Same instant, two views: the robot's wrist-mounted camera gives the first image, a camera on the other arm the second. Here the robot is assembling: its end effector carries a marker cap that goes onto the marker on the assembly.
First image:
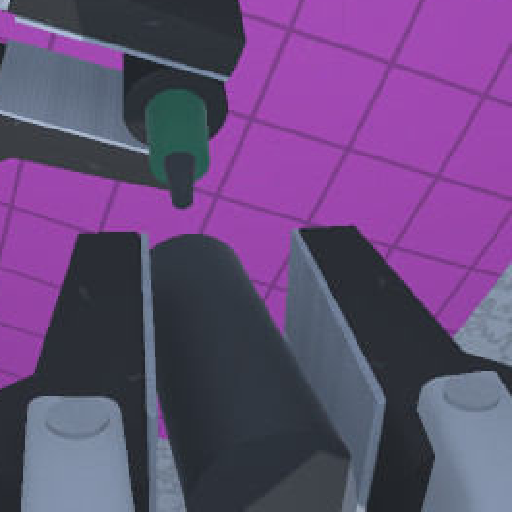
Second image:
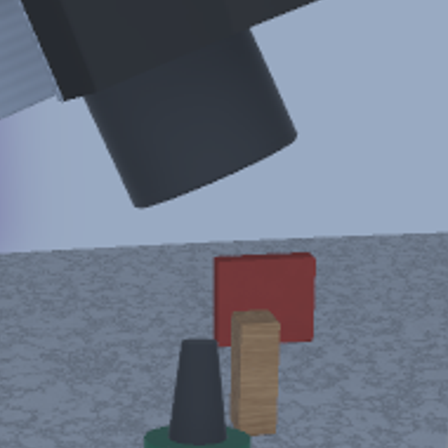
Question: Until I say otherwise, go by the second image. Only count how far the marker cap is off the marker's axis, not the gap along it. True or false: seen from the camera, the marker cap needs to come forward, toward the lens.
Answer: True

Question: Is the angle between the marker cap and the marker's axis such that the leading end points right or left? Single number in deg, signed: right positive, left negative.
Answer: 24.1

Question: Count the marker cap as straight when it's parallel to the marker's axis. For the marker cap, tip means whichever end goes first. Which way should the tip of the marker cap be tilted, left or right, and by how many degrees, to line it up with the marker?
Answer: Left, 24.1 degrees

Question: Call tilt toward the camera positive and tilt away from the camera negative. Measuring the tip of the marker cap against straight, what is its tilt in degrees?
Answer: -5.6°

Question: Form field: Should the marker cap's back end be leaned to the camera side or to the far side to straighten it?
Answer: The back end should be leaned 5.6° to the far side.
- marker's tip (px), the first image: [182, 201]
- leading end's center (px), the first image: [188, 283]
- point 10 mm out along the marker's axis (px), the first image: [186, 250]
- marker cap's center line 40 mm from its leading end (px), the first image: [259, 461]
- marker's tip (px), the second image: [199, 341]
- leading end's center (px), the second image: [216, 172]
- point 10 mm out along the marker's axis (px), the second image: [200, 228]
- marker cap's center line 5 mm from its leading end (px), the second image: [193, 120]
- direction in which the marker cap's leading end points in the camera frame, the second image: [0.42, 0.89, 0.16]
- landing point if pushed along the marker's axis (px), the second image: [215, 340]
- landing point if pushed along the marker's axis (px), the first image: [182, 209]

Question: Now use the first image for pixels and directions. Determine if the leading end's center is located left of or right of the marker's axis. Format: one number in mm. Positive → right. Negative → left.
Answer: -0.1
